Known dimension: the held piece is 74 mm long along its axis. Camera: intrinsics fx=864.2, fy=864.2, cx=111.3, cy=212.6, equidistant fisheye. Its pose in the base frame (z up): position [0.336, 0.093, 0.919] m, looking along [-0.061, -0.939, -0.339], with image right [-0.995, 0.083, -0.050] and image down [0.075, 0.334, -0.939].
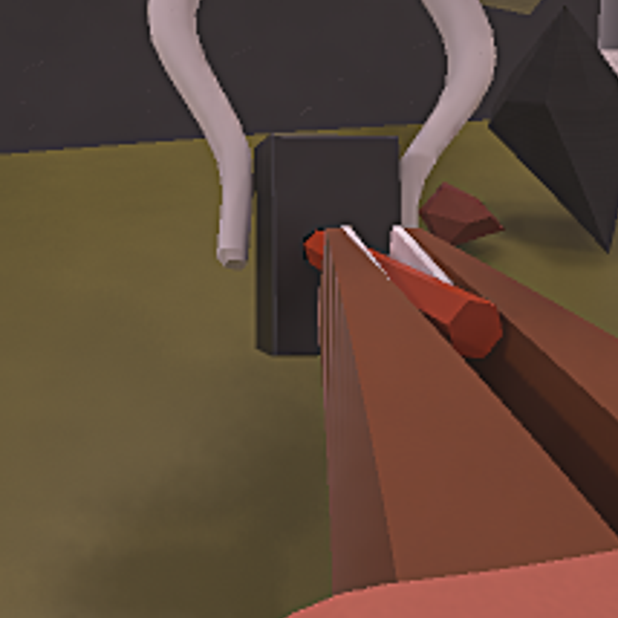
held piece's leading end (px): (322, 248)
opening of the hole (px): (321, 248)
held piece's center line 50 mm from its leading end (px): (407, 293)
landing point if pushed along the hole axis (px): (321, 248)
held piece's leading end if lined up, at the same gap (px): (322, 248)

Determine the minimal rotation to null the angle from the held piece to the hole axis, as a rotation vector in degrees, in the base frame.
[9, -1, 0]

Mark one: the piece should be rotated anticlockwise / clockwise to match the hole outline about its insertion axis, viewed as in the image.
clockwise

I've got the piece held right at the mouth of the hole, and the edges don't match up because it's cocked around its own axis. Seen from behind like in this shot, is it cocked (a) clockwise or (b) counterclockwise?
b

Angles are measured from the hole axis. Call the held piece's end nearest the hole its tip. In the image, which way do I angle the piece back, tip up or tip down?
Tip down

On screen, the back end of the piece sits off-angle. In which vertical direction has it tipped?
Down

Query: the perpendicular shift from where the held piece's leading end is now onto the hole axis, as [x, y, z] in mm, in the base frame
[0.0, 0.0, -0.1]
